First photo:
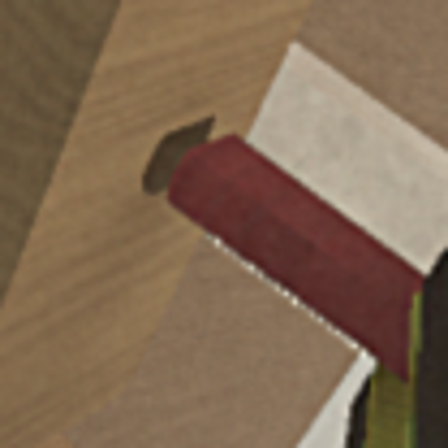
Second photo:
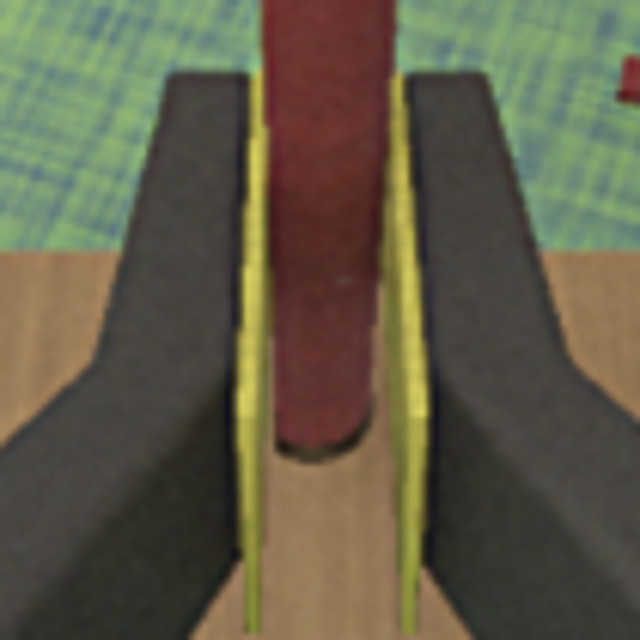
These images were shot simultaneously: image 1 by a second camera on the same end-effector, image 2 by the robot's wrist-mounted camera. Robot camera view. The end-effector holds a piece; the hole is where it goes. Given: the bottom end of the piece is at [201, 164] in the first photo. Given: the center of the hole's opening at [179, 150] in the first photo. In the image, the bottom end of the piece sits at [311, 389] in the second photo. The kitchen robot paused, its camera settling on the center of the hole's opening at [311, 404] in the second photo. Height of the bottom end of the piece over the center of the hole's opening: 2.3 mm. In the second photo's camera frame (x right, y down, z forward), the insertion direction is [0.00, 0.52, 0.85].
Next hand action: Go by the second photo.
It's lined up and straight, so guide it straight in.
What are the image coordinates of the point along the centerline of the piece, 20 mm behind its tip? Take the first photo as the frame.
[375, 294]
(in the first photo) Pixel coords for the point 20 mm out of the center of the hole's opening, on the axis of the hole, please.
[353, 280]
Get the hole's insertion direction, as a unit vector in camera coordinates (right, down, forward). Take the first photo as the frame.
[-0.80, -0.59, 0.12]
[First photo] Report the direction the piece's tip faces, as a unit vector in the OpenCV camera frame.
[-0.80, -0.59, 0.12]
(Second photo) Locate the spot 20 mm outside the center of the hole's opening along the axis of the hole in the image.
[312, 293]
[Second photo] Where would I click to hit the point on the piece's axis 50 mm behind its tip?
[312, 26]
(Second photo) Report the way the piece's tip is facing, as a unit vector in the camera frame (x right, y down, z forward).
[0.00, 0.52, 0.85]
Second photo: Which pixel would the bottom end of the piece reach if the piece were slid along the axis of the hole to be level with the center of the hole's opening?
[311, 401]
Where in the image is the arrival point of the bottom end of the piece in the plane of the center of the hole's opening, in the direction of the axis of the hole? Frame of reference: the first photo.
[181, 149]
